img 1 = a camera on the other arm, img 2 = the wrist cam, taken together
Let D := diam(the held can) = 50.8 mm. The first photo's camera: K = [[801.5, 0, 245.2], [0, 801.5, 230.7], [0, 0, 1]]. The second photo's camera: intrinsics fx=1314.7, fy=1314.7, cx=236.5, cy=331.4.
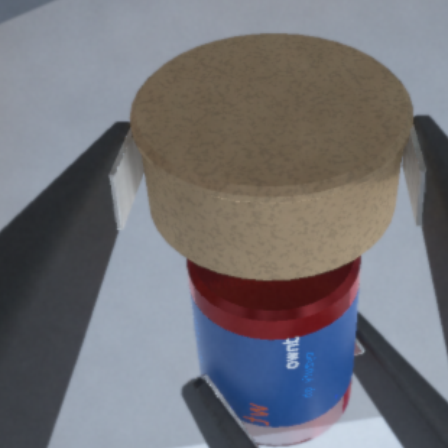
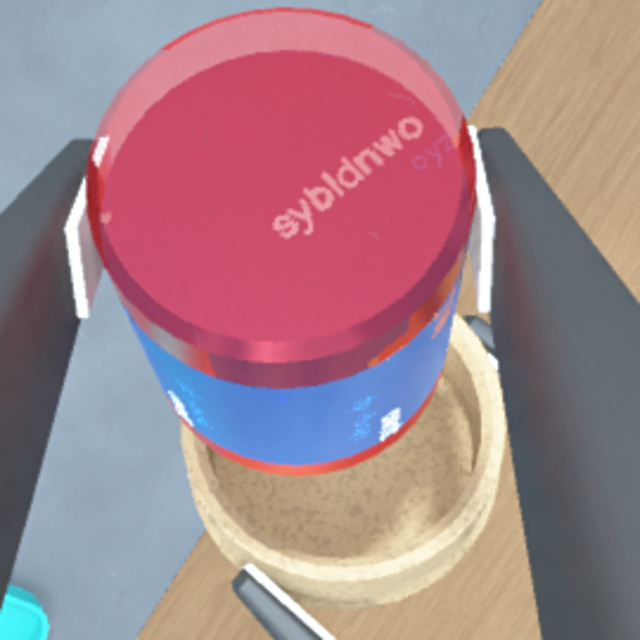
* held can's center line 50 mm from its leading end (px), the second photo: x=284, y=216
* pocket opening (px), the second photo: x=341, y=417
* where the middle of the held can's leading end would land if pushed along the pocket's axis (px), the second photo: x=305, y=387
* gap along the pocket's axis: 29.6 mm
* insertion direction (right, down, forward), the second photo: [0.08, 0.34, 0.94]
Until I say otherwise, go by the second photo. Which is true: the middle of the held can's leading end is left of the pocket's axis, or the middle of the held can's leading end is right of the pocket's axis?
left
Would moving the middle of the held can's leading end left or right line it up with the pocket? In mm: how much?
right, 6.6 mm
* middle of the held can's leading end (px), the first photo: x=273, y=250
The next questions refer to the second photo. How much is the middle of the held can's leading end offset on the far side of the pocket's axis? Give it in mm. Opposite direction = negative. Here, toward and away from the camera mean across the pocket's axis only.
6.6
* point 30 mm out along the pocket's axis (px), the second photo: x=340, y=368
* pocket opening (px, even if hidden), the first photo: x=271, y=192
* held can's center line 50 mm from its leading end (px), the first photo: x=276, y=358
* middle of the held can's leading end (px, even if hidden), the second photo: x=299, y=336
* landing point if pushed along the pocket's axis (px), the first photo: x=272, y=169
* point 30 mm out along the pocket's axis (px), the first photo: x=272, y=274
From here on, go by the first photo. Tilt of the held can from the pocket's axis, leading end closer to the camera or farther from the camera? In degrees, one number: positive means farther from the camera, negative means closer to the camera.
0.3
